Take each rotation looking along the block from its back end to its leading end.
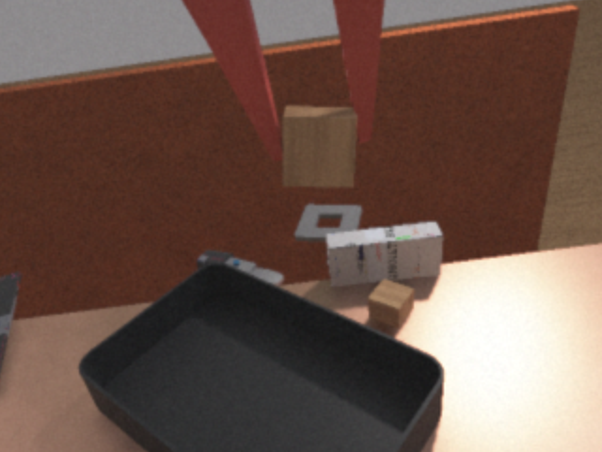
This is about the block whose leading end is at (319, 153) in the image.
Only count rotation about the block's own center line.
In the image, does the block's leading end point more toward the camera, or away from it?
Toward
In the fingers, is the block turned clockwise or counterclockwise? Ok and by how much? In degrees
13° counterclockwise
